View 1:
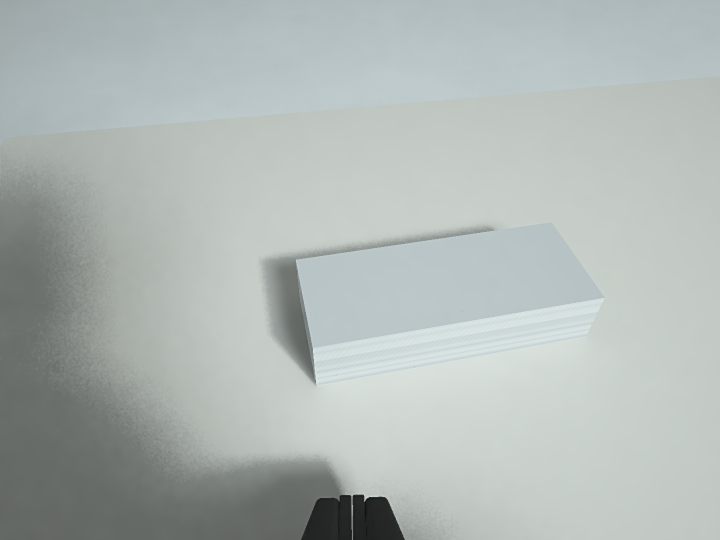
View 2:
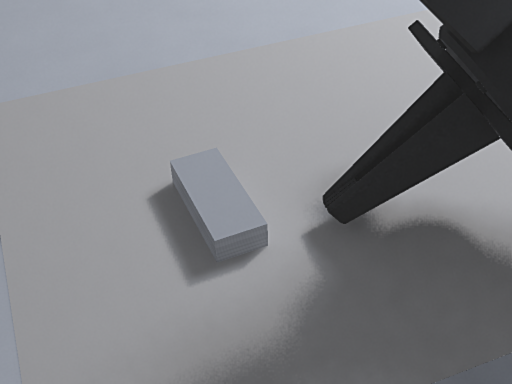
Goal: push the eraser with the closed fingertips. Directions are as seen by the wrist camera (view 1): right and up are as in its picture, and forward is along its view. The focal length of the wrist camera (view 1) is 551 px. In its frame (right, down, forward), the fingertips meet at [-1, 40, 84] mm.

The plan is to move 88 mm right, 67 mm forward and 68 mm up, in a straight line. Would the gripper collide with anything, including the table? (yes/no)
yes

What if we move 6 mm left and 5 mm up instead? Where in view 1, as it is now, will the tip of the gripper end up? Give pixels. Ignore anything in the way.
[314, 499]
